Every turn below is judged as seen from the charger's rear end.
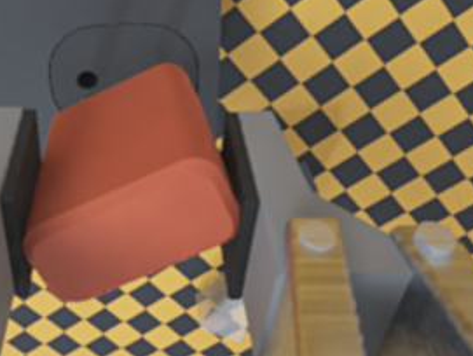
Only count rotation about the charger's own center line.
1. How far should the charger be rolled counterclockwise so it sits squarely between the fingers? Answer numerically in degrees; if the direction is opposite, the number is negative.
-27
